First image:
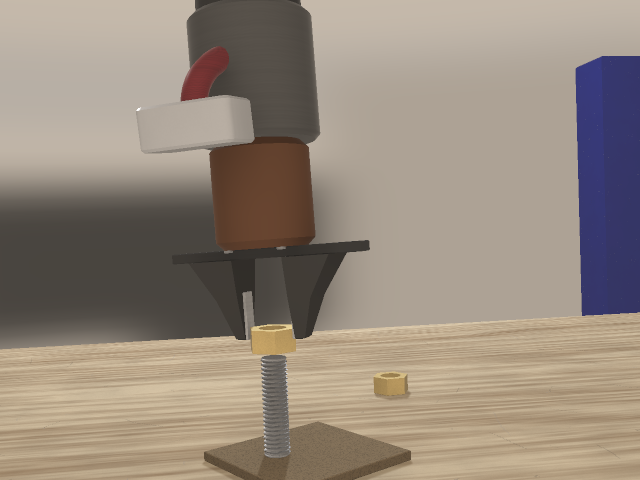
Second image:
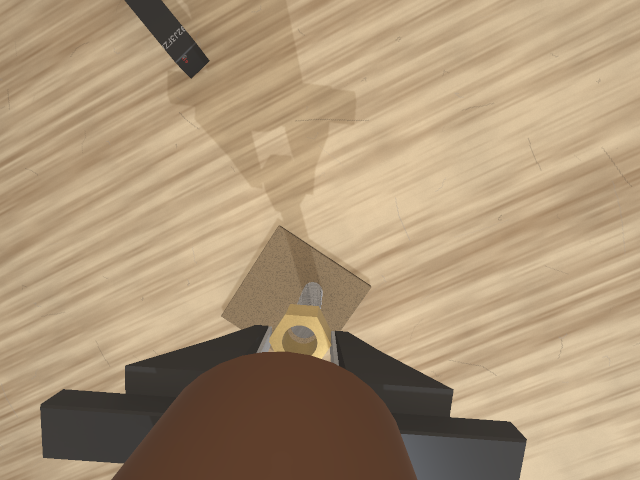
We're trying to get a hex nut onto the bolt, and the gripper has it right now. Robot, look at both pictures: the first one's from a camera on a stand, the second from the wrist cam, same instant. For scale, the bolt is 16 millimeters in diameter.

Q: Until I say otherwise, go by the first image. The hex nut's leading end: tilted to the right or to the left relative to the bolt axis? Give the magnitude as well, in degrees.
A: 0°

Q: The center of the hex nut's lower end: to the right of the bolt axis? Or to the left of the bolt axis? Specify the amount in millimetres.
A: 0.0 mm

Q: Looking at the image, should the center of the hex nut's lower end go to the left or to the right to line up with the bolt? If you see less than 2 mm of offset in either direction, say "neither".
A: neither

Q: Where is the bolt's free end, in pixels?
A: (273, 357)

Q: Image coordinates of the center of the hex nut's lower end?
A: (273, 350)

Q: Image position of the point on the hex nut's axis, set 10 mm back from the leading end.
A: (272, 333)

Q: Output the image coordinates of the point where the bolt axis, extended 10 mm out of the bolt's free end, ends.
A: (273, 340)

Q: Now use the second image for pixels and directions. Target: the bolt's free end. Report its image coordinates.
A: (304, 325)

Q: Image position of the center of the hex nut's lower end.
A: (303, 328)

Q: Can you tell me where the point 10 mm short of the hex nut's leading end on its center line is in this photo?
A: (300, 338)

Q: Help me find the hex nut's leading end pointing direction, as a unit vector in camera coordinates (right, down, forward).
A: [0.05, -0.09, 1.00]

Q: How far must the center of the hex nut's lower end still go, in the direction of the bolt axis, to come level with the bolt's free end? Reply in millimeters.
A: 4.0 mm

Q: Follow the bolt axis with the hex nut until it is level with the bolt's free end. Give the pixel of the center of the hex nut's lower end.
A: (304, 325)

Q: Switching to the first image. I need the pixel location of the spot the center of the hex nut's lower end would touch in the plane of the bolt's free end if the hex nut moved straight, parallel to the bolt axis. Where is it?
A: (273, 357)
